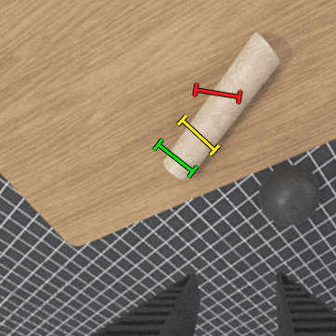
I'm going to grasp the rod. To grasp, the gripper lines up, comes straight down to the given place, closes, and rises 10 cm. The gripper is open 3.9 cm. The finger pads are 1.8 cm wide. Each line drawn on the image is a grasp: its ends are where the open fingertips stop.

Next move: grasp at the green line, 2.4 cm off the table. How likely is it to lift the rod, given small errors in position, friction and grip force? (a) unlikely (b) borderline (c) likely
a
